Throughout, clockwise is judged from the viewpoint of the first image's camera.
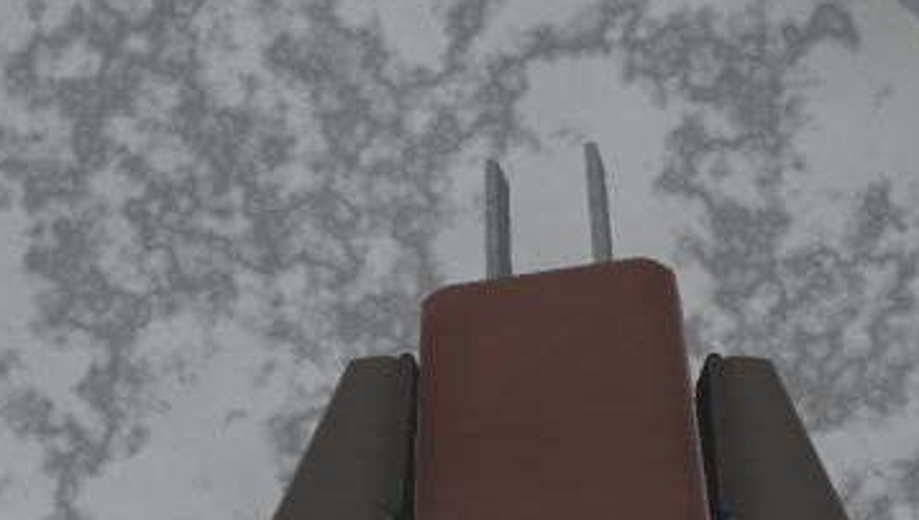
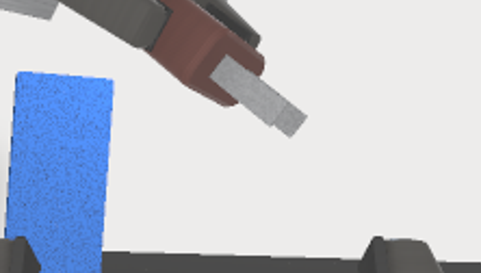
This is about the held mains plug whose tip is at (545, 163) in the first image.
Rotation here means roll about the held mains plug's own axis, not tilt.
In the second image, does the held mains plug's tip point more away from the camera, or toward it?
Toward
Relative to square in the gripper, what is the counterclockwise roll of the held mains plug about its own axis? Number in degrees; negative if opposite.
+12
